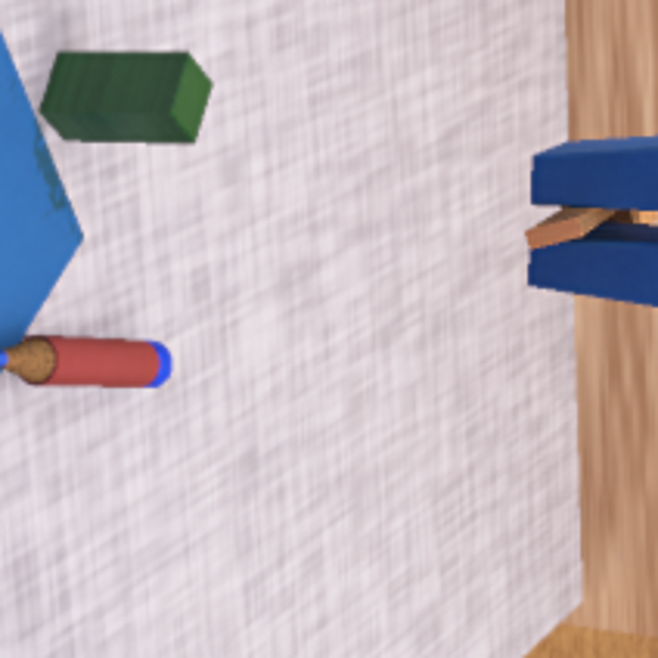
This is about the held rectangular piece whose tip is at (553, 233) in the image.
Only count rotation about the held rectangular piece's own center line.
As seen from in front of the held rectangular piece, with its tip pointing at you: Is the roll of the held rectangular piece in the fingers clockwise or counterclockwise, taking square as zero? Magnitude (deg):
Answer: Counterclockwise, 18.1 deg

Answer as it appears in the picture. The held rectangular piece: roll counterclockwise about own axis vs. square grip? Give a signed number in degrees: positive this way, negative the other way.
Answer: 18.1
